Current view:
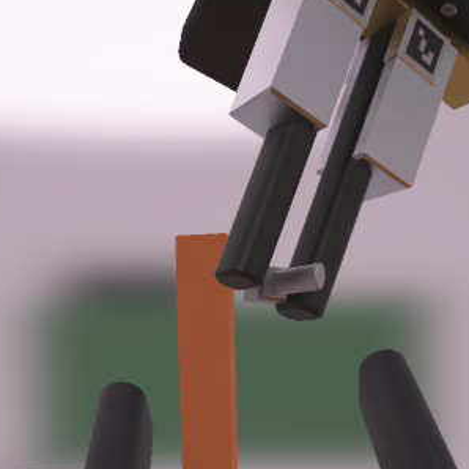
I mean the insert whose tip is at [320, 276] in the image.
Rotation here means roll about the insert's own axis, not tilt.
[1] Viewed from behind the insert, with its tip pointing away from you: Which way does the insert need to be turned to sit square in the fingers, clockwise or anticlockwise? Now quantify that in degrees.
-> Anticlockwise, 19 degrees
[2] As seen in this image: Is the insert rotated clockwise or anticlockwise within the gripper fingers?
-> Anticlockwise
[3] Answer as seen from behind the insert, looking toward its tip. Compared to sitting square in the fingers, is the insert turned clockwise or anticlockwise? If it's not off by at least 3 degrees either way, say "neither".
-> Clockwise
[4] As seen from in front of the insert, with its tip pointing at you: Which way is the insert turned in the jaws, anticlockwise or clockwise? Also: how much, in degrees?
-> Anticlockwise, 19 degrees
